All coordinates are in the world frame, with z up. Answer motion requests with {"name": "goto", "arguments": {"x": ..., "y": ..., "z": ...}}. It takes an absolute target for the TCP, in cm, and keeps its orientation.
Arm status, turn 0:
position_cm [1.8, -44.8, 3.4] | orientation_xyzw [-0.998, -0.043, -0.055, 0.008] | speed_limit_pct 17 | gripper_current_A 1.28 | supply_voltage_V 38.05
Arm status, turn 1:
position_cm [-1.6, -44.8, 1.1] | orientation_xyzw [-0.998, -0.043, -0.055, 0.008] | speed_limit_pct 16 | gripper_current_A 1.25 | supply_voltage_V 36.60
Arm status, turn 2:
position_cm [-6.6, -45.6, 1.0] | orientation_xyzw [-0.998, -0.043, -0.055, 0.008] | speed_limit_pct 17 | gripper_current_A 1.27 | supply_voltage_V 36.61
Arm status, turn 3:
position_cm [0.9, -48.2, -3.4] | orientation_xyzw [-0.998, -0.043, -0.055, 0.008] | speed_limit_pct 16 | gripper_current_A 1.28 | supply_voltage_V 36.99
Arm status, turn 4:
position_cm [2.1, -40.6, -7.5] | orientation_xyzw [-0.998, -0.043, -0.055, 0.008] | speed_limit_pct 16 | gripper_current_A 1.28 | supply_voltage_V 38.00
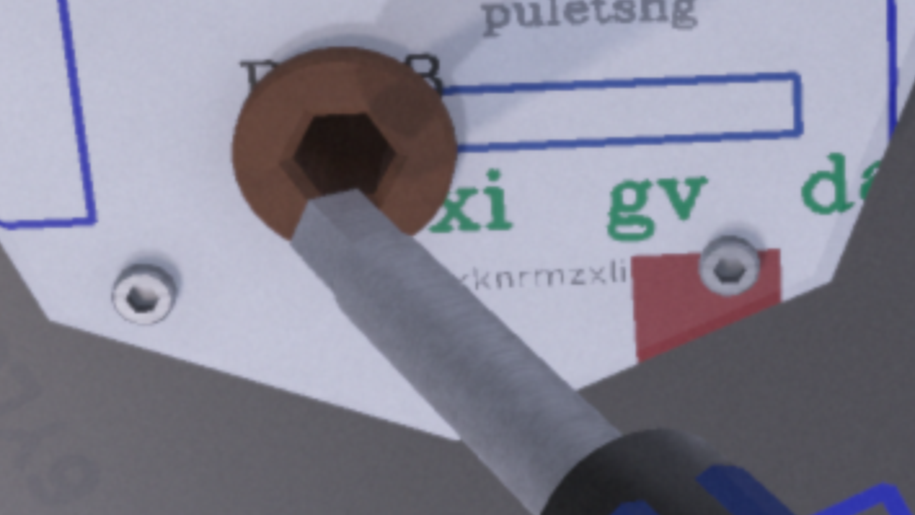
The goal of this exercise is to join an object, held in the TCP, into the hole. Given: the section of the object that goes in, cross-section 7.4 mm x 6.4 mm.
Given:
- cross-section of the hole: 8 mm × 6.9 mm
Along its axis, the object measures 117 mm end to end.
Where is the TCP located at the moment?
[2.1, -40.6, -7.5]
